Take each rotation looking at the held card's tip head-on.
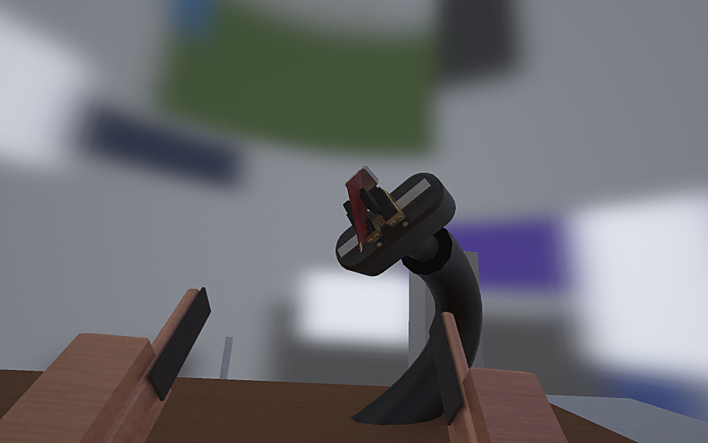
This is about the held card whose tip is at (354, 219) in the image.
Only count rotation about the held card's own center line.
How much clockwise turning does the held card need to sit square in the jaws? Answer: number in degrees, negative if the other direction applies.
-30.6
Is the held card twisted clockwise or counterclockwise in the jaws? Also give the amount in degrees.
30.6° clockwise
